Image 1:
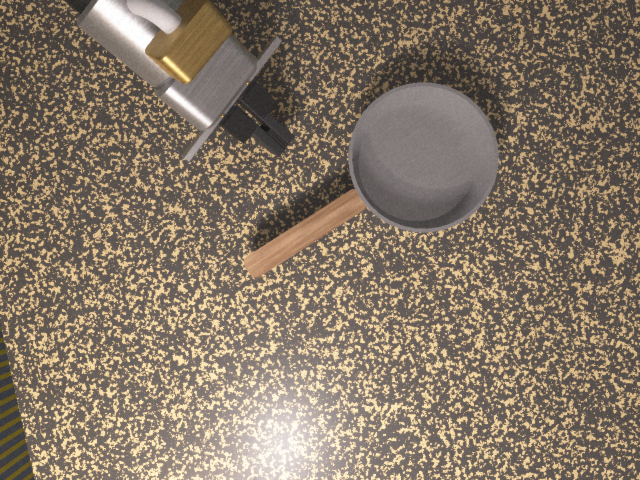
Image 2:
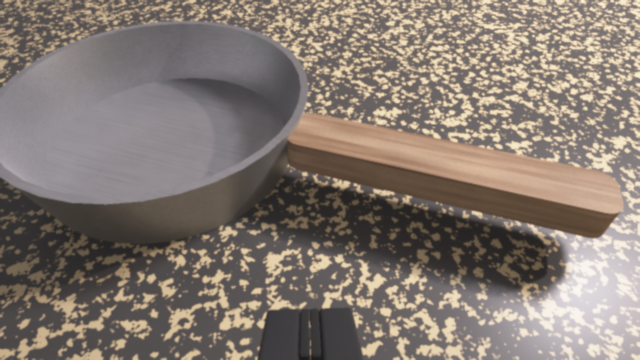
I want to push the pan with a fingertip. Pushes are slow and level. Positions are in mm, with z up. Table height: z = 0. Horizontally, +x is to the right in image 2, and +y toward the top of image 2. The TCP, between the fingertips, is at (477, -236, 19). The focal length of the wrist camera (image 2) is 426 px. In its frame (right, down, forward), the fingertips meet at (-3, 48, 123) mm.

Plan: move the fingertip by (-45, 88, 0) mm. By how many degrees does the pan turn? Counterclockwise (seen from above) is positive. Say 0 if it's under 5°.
0

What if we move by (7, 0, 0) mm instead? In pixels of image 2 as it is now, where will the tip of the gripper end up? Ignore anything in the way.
(335, 346)
